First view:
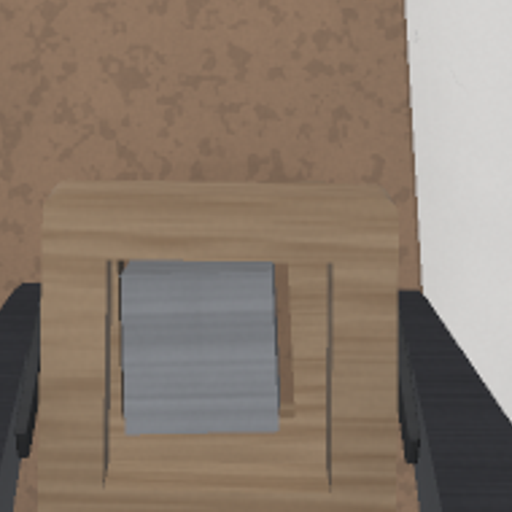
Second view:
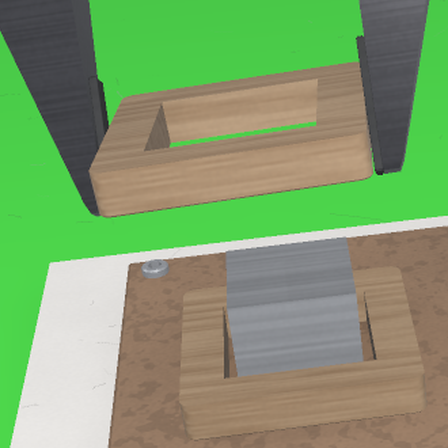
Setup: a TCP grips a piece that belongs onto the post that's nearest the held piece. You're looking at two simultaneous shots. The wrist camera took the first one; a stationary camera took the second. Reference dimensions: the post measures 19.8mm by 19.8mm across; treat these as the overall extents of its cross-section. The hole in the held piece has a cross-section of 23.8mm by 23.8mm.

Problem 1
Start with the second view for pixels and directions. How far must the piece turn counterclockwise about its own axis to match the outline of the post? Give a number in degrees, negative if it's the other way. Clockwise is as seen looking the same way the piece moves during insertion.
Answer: 3

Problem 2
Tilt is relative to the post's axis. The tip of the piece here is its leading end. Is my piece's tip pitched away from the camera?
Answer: No.

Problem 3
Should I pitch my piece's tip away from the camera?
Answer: Yes.

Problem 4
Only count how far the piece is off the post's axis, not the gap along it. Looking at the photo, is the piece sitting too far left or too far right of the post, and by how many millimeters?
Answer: Too far left, 4.4 mm

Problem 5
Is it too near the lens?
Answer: Yes

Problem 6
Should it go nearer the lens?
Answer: No
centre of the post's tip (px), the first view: (198, 352)
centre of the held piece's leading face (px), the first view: (218, 352)
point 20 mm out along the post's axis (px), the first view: (184, 404)
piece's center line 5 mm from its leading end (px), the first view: (218, 370)
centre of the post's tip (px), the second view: (288, 271)
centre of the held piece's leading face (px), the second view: (243, 156)
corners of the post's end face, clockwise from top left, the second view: (226, 251), (346, 236), (356, 293), (226, 309)
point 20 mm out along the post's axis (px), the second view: (273, 153)
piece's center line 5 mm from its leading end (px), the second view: (236, 122)
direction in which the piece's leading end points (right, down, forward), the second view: [0.14, 0.88, 0.46]
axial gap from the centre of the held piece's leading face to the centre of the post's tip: 22.8 mm
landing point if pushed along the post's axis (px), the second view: (263, 293)
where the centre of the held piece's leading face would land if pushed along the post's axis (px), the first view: (229, 301)

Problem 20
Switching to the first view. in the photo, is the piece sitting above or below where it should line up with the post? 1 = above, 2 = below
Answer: 1

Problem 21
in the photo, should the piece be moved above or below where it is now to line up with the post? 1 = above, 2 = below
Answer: 2

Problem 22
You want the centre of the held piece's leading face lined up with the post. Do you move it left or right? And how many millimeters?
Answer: left, 4.0 mm

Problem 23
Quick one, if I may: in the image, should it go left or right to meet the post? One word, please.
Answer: left
